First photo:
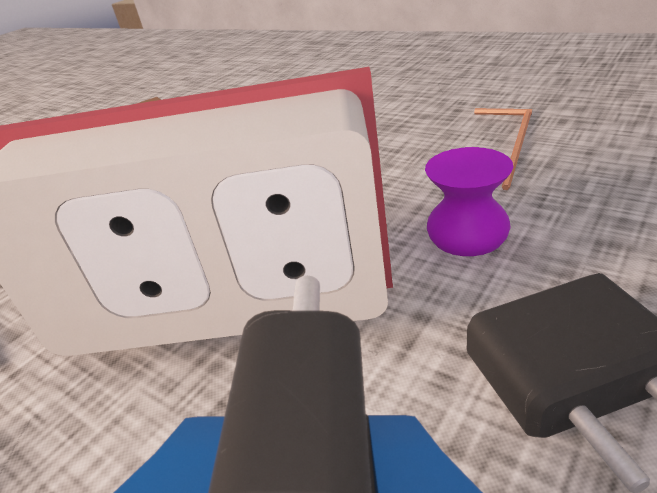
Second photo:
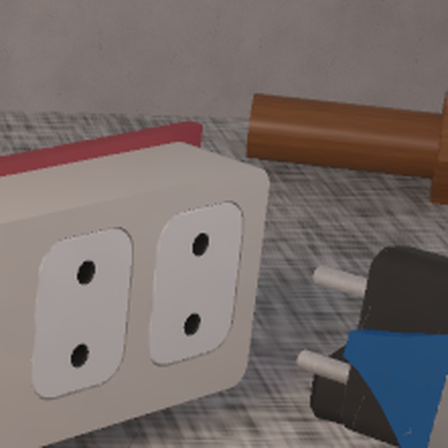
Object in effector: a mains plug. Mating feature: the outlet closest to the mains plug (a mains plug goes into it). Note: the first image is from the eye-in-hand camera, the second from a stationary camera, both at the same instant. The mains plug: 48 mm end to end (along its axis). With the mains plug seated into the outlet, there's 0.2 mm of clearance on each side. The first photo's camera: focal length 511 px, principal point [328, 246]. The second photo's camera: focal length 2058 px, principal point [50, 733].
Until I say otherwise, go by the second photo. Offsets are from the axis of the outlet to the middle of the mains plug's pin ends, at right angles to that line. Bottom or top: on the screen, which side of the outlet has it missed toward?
top
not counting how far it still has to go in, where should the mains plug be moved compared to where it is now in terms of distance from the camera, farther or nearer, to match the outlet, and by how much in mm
nearer, 5.1 mm
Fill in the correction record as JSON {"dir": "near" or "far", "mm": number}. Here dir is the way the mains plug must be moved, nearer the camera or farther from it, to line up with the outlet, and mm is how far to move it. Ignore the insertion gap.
{"dir": "near", "mm": 5.1}
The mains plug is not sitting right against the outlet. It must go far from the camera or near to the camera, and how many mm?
Near to the camera, by 5.1 mm.
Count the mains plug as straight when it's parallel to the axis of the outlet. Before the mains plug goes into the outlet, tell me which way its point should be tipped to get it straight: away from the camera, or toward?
Toward
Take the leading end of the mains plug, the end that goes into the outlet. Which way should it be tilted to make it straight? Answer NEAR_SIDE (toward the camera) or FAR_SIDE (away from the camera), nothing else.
NEAR_SIDE
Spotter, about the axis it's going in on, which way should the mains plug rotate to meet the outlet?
Counterclockwise
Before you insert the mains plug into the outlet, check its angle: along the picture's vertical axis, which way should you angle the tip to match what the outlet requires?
Up
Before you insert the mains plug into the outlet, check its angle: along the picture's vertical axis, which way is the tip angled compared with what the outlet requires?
Down
